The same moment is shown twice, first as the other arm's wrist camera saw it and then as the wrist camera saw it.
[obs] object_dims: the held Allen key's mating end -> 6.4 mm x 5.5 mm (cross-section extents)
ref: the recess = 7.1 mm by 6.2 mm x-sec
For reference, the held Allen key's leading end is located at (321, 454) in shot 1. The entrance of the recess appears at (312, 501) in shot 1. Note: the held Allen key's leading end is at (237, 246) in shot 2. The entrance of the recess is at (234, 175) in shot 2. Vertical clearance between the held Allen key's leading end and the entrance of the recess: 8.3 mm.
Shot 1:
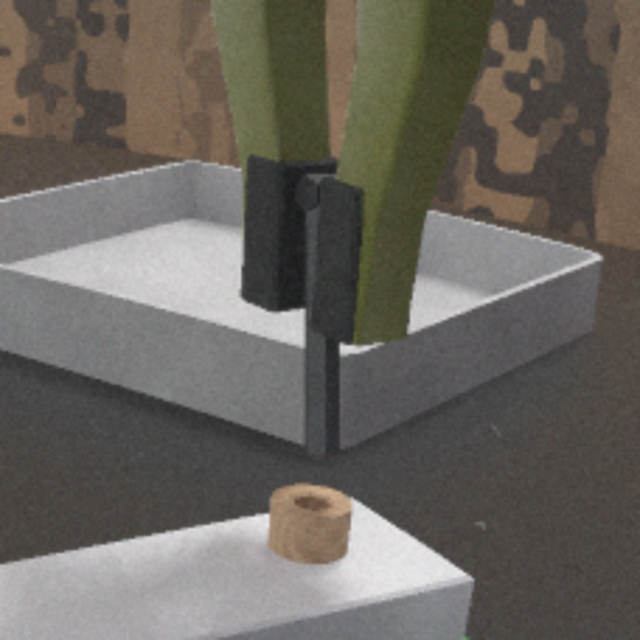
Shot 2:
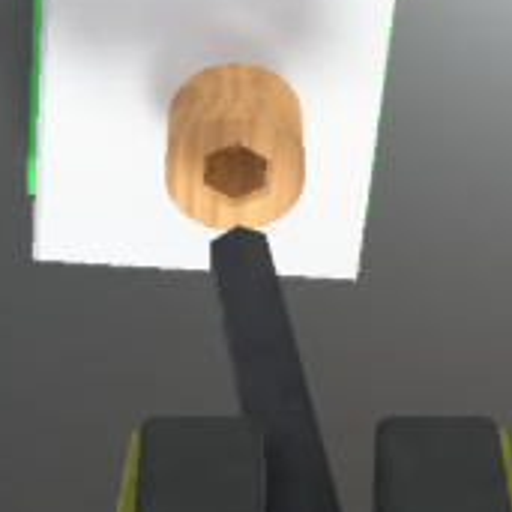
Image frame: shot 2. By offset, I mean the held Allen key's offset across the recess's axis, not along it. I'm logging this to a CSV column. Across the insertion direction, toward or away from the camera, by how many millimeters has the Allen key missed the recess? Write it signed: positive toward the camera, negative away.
-1.4
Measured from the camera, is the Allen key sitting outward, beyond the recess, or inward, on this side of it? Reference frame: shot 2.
Outward
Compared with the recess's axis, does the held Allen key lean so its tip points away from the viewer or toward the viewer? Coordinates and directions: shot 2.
Toward
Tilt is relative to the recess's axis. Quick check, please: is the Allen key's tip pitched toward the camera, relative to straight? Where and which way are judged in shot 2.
Yes
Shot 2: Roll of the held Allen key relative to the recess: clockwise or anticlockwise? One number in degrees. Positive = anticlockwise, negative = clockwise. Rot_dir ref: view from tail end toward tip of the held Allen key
5
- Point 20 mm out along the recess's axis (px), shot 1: (322, 392)
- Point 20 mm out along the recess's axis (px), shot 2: (232, 331)
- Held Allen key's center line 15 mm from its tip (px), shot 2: (269, 378)
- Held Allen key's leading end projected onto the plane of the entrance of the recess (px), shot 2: (237, 186)
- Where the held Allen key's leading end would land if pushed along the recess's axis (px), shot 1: (317, 499)
